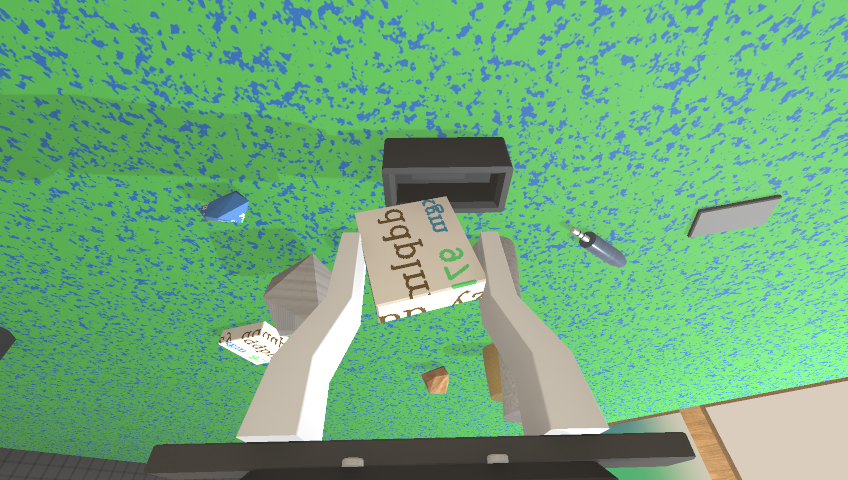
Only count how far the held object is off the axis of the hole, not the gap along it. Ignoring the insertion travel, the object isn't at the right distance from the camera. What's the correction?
Bring it closer to the camera.
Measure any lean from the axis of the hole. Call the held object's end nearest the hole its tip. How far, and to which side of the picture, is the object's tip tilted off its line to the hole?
15° to the left
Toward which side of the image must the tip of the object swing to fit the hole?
Right
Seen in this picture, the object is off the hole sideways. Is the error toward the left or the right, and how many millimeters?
Toward the left, 18.7 mm
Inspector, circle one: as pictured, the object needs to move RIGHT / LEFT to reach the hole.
Right
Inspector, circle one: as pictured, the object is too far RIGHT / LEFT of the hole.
Left
